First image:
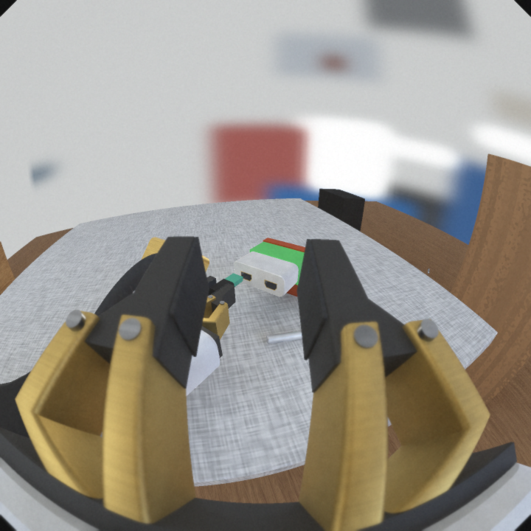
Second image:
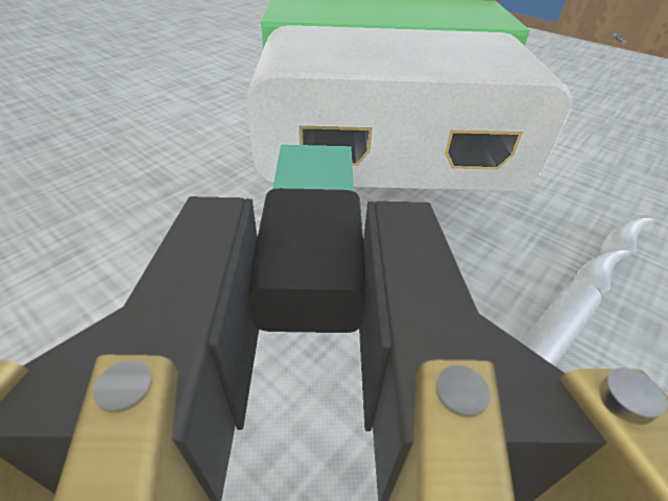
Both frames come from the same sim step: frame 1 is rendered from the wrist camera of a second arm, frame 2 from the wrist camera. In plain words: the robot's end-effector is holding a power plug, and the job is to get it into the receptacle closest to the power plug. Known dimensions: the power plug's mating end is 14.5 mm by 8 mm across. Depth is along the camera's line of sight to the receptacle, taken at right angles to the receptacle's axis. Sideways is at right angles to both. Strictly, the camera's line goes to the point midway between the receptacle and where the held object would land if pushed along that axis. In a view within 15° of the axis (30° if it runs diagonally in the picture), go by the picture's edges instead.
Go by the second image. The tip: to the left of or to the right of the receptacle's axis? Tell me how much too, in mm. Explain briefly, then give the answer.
Tip at (316, 161), receptacle at (335, 146)
Gap along the axis ≈ 9.6 mm
Pushed straight in, it lands at (317, 139)
Its miss has a component of 17.9 px left
Scale that way ≈ 4.31 px/mm
Offset = 17.9 / 4.31 = 4.2 mm
So: 4.2 mm left
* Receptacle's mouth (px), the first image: (246, 276)
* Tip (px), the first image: (238, 277)
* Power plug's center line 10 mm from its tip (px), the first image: (232, 281)
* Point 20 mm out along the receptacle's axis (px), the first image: (235, 284)
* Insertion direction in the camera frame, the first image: [0.55, -0.40, 0.74]
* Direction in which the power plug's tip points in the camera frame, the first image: [0.55, -0.40, 0.74]
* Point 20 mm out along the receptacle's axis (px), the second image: (335, 198)
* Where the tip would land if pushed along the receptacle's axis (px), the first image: (243, 274)
